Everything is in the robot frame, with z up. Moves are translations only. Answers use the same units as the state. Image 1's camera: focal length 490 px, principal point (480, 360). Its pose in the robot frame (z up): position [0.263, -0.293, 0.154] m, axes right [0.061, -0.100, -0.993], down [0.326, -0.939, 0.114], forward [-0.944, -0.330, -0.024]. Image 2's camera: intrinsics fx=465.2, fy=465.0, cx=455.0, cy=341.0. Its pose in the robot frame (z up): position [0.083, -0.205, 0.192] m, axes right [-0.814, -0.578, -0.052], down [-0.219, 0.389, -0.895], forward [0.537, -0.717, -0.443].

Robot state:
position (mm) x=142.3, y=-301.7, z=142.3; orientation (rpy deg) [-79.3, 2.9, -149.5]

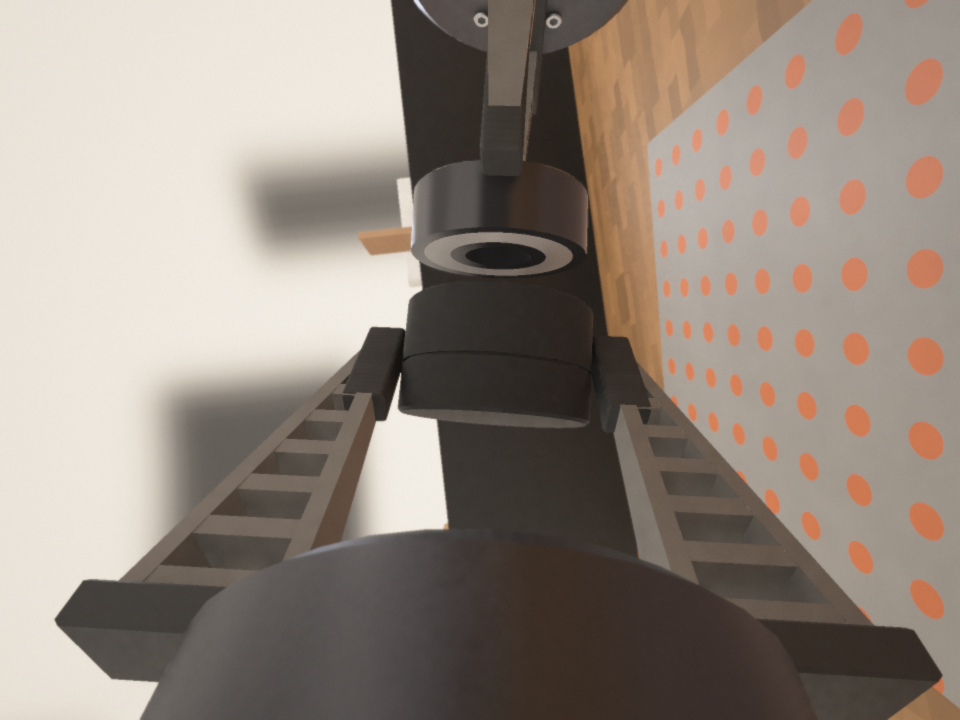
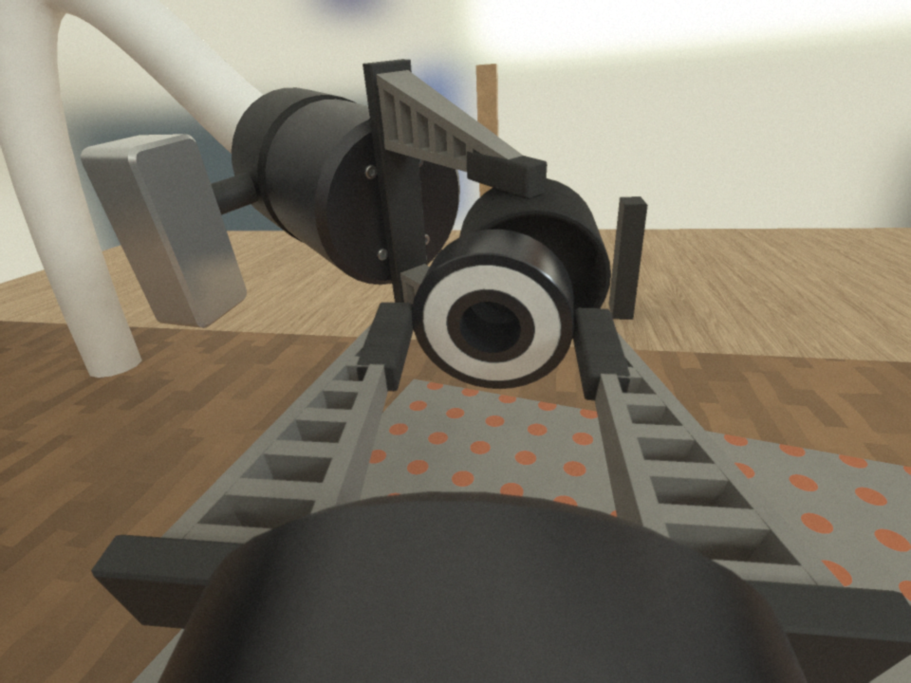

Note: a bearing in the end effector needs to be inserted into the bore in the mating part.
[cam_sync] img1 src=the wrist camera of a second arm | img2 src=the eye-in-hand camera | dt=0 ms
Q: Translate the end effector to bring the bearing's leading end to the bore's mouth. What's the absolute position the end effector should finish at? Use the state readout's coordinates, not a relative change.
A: x=139.3, y=-315.9, z=142.8
